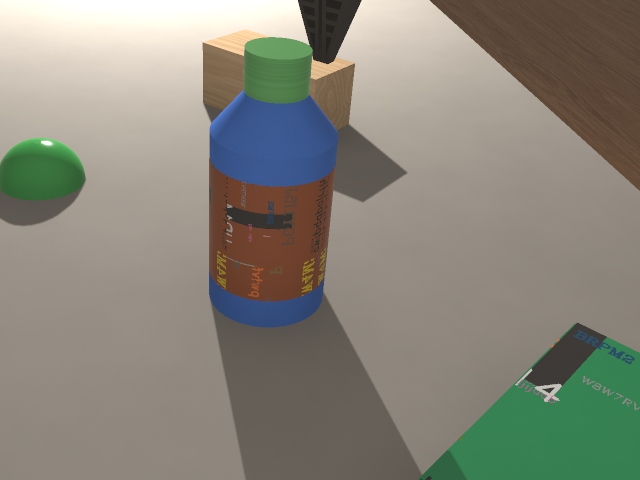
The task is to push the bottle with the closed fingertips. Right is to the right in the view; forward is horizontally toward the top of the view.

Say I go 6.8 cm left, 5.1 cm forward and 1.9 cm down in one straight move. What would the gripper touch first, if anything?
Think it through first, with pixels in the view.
Path of the gripper's tip: [323, 60] to [190, 53]
Height above the table: 10.9 cm to 9.0 cm
Nothing is in the way.
Answer: Nothing
